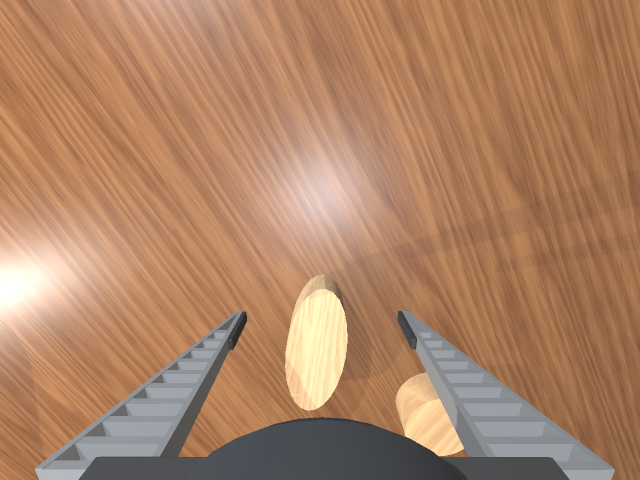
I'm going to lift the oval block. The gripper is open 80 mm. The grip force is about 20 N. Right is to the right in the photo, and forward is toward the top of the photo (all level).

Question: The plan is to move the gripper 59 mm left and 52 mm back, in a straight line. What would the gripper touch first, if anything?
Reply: Nothing

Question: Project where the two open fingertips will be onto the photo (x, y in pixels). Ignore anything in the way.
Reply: (153, 394) and (289, 394)

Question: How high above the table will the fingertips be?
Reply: 30 mm

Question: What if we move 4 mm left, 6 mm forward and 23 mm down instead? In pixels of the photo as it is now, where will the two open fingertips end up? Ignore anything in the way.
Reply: (249, 286) and (380, 285)

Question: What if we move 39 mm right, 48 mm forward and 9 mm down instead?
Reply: (319, 224) and (474, 224)

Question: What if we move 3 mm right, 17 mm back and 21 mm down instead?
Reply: (263, 322) and (391, 322)

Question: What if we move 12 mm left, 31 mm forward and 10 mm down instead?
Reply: (225, 254) and (374, 253)

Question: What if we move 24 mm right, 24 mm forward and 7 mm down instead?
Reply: (291, 268) and (441, 268)

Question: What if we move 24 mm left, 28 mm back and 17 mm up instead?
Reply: (194, 384) and (355, 384)

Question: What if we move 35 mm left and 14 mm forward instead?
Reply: (177, 292) and (331, 291)
